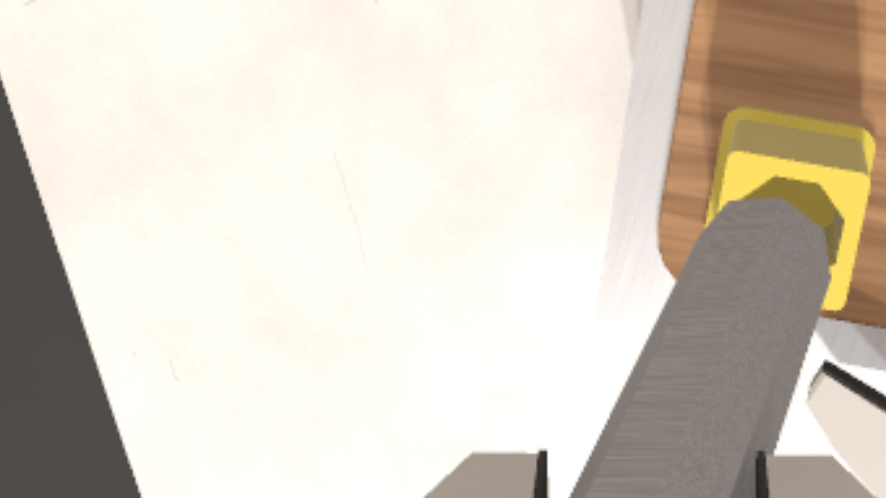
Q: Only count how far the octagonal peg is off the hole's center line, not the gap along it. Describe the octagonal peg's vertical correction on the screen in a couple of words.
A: Move it down
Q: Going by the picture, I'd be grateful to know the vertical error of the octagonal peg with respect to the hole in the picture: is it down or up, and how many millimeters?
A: Up, 10.1 mm
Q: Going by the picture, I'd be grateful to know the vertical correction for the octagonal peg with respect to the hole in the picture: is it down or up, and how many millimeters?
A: Down, 10.1 mm
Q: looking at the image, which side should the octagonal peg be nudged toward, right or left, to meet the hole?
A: right
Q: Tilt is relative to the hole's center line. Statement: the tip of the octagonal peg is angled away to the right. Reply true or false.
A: true
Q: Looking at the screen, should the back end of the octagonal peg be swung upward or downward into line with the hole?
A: upward
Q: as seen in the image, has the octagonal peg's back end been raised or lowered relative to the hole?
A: it's been lowered.
